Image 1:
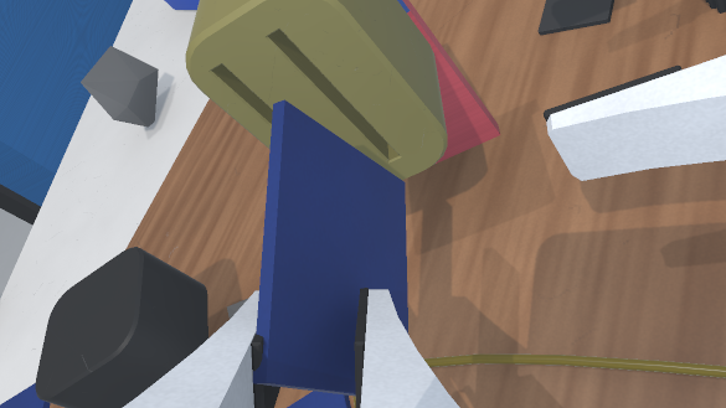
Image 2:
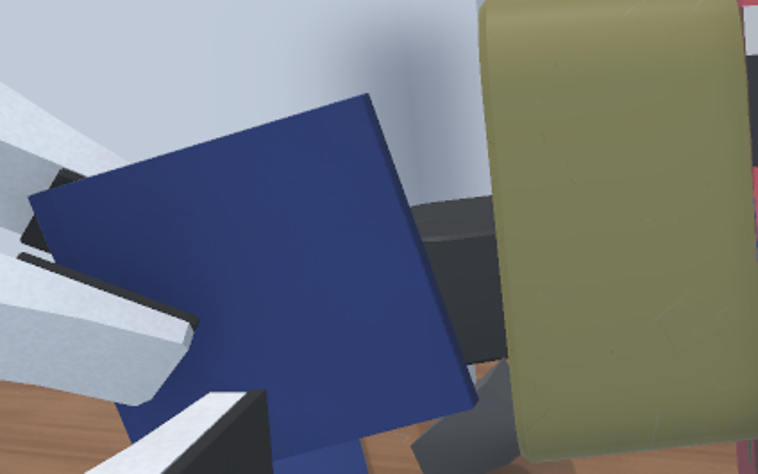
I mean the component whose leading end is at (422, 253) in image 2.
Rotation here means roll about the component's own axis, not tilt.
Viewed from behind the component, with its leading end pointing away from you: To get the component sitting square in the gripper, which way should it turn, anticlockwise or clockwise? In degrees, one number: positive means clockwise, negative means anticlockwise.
31
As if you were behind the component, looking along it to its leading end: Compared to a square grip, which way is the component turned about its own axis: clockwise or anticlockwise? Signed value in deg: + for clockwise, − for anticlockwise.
-31
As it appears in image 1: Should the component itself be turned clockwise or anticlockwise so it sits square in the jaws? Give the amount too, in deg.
Clockwise, 31°
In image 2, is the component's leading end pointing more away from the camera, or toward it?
Toward
